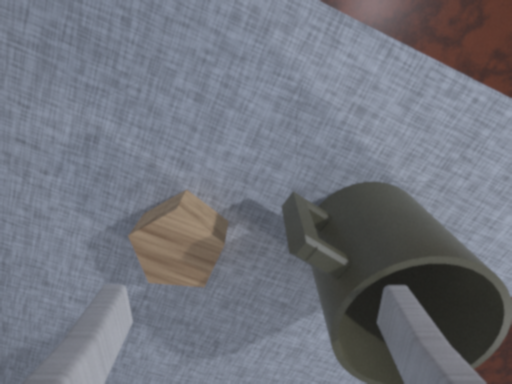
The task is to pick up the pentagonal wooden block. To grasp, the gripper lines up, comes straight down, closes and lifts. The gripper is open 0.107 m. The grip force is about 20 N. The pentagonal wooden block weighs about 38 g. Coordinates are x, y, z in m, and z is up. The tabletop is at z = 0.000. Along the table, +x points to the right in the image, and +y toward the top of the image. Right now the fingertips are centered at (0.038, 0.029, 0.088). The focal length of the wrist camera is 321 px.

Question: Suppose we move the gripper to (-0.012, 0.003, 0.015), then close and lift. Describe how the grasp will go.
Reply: It's held firmly, and lifts cleanly.
